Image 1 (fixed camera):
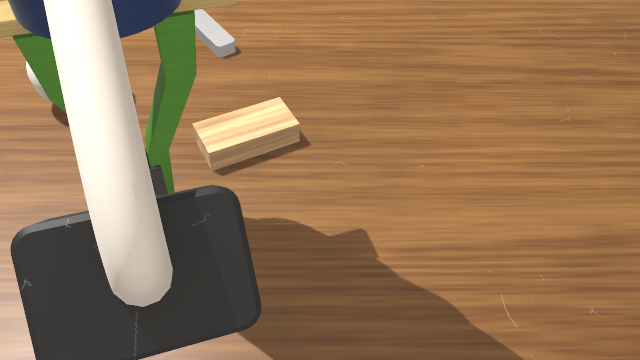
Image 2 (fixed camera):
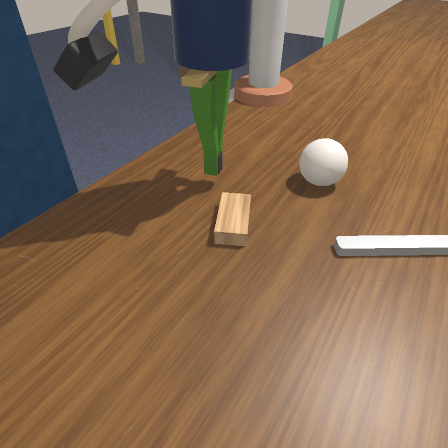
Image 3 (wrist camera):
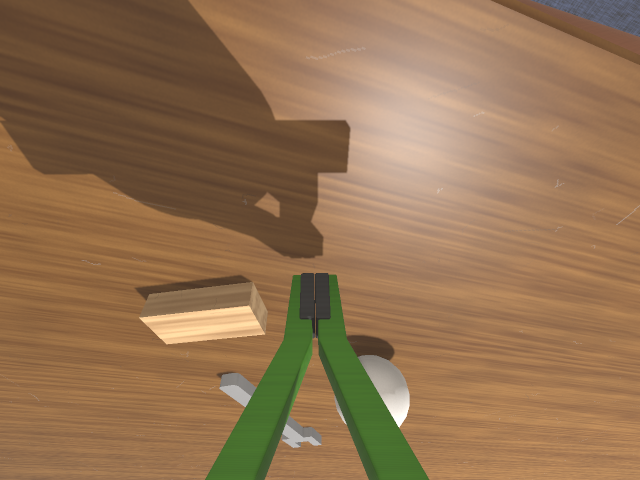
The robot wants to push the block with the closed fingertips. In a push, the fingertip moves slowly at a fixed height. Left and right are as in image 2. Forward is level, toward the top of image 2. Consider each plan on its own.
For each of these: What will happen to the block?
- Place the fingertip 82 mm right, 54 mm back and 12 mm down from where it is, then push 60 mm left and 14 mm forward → It slides, and turns counterclockwise by about 35° (seen from above).
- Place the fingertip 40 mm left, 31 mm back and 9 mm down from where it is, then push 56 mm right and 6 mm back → It slides, and turns clockwise by about 20° (seen from above).
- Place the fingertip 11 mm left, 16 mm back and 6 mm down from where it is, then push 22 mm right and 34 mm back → It slides, and turns clockwise by about 15° (seen from above).
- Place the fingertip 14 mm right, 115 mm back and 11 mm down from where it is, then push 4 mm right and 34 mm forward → It slides along with almost no turn.
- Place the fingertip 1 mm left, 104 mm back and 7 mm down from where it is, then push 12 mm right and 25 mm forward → It slides along with almost no turn.
